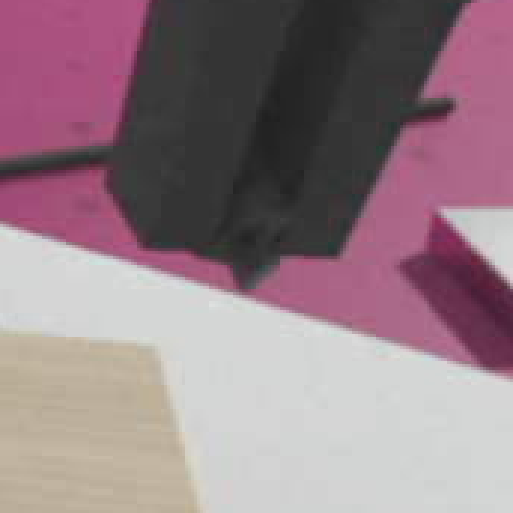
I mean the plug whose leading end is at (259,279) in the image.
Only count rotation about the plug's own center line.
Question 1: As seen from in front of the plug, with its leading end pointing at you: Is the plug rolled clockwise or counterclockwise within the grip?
clockwise
